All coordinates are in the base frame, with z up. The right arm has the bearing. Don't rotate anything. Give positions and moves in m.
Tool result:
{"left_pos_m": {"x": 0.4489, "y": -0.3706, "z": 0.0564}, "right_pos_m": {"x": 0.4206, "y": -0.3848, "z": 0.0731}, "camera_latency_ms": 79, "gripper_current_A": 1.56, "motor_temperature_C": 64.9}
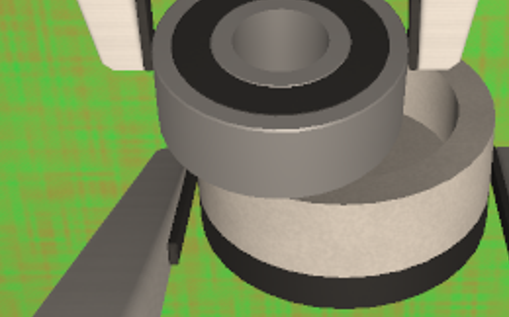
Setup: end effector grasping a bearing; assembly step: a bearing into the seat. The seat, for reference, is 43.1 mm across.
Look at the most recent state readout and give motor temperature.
64.9 C
